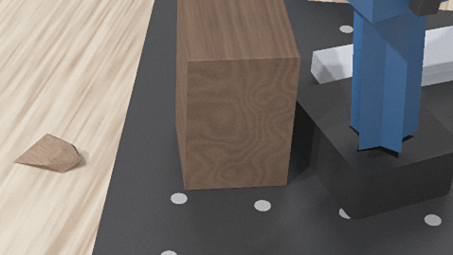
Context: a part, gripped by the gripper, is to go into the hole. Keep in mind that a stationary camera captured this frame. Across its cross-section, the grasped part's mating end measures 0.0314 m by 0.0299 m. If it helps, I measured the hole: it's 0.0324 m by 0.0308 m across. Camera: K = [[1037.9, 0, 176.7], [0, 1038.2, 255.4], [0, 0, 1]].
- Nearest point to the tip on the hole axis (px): x=382, y=124
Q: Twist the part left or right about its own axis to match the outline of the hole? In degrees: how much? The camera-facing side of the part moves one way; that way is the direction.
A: Right, 0.1°
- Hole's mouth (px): x=380, y=137
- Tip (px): x=382, y=134
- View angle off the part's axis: 52.9°
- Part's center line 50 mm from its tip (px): x=387, y=42
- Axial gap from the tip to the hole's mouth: 8 mm
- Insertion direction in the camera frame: [-0.01, 0.71, 0.70]
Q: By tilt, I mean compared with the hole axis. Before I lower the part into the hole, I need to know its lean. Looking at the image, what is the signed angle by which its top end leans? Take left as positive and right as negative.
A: 6.1°
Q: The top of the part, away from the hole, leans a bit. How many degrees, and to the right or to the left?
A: 6.1° to the left
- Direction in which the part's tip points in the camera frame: [0.09, 0.72, 0.69]
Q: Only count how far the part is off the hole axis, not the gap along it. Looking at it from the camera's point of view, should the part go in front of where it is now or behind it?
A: behind
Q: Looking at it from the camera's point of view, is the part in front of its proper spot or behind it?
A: front
